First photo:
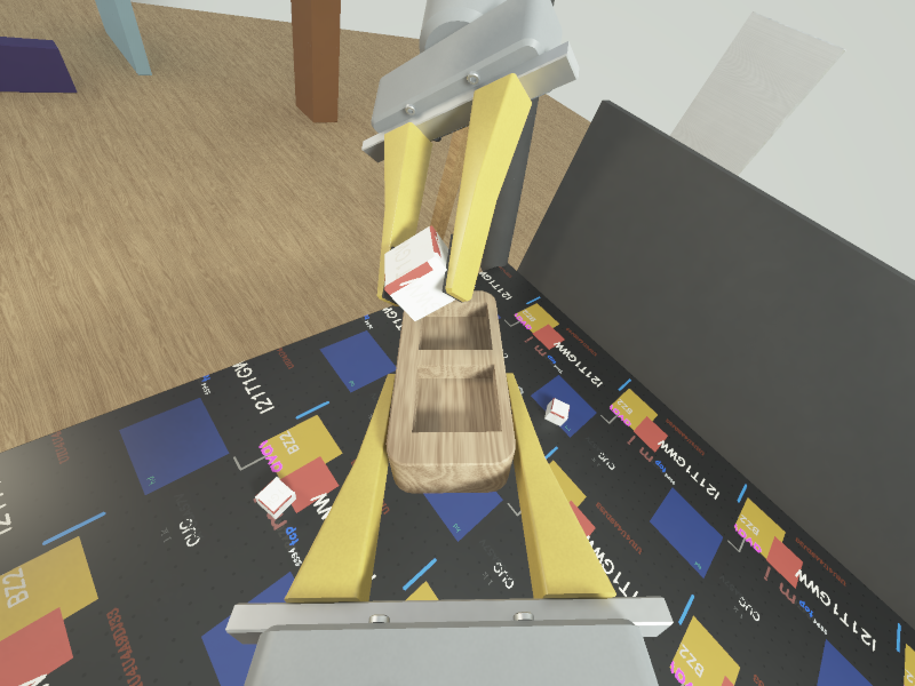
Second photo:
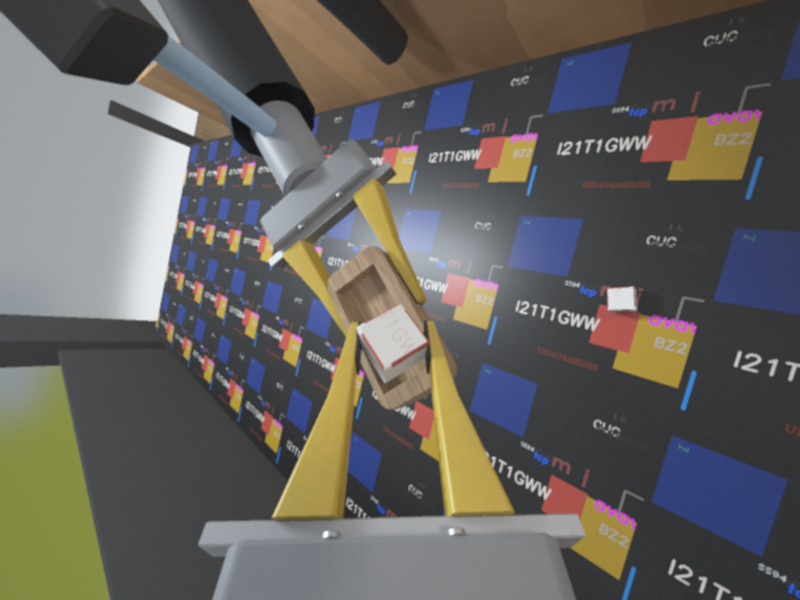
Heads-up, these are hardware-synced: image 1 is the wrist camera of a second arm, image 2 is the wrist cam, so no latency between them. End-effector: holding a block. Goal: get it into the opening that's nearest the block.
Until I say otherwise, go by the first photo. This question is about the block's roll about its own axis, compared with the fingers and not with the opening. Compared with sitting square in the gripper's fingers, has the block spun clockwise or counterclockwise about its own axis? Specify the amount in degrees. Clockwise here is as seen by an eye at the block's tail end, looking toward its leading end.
counterclockwise, 32 deg
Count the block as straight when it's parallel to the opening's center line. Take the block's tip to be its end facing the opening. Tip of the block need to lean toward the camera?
Yes
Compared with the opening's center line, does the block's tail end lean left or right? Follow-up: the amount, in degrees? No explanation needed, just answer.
left, 30 deg
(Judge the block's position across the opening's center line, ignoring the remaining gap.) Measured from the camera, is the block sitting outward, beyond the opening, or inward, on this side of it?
Outward
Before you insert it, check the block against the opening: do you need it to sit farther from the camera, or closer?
Closer
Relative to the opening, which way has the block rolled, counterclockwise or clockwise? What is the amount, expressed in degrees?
counterclockwise, 7 deg
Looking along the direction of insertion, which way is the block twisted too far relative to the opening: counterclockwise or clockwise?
counterclockwise
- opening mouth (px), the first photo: (455, 324)
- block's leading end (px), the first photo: (437, 291)
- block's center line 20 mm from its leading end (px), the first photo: (409, 257)
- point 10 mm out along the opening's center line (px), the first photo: (455, 307)
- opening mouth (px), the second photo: (393, 355)
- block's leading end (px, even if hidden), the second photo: (392, 351)
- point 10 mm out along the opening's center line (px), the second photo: (384, 354)
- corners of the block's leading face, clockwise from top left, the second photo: (363, 345), (399, 324), (423, 357), (385, 381)
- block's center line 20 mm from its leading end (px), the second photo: (392, 335)
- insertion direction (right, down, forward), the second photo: [0.41, 0.18, 0.89]
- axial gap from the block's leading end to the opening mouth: 16.6 mm
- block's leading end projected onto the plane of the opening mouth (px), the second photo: (406, 352)
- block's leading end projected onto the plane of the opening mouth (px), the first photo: (438, 320)
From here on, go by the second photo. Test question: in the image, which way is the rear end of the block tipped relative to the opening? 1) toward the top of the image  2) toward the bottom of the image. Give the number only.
1
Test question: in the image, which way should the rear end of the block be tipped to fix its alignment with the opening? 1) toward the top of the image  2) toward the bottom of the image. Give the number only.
2
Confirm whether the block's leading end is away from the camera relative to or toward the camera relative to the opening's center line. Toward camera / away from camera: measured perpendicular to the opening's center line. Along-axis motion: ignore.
toward
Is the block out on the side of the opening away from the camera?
No
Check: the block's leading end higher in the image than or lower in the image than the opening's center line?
higher
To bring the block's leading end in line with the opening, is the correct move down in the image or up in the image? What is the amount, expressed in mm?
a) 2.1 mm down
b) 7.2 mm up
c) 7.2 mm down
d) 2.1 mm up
a
